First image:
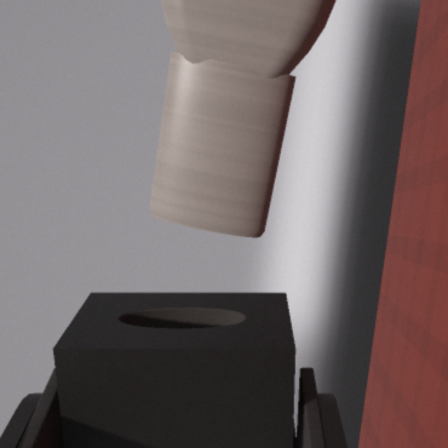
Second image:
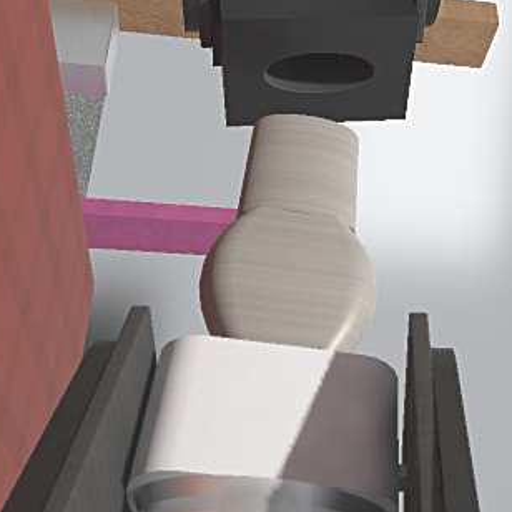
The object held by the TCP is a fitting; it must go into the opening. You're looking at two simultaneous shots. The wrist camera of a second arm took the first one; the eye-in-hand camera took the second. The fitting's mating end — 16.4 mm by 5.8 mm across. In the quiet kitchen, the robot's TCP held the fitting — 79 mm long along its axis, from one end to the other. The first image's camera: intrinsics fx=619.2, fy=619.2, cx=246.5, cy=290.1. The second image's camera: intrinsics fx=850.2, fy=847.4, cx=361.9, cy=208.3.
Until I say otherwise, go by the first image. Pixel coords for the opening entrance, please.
x=182, y=317

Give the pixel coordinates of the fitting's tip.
x=206, y=225

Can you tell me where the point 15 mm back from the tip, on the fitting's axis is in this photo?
x=224, y=115

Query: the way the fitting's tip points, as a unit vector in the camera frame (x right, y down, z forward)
[-0.18, 0.92, 0.33]

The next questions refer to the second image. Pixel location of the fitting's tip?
x=307, y=130

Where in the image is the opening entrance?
x=320, y=72

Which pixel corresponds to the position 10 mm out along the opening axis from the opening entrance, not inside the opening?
x=328, y=108

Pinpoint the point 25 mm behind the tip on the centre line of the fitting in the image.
x=294, y=244

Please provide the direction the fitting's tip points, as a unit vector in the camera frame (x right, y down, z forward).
[0.02, -0.68, 0.74]

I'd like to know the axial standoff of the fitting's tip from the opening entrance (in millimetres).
13.2

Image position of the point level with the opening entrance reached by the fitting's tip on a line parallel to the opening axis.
x=297, y=81

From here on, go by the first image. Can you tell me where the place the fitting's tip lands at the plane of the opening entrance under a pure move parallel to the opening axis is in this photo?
x=208, y=313

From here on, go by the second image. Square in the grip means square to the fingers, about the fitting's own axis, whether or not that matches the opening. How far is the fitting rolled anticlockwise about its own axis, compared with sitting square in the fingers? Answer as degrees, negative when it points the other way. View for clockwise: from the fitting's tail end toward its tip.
-9

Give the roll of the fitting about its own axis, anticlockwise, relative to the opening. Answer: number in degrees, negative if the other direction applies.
-5

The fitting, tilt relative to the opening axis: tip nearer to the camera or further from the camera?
further

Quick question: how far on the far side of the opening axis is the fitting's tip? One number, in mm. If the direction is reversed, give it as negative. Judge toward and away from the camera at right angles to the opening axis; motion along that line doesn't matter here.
0.8

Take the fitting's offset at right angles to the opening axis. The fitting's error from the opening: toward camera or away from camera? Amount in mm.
Away from camera, 0.8 mm.

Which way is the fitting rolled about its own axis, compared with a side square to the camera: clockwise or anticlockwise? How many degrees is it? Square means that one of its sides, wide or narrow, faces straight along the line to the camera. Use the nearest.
2° clockwise

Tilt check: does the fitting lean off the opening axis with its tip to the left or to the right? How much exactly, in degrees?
10° right

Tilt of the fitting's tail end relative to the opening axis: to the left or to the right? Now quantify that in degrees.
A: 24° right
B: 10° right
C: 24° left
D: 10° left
D

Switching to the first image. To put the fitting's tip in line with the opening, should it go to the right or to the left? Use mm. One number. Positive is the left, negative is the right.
3.8
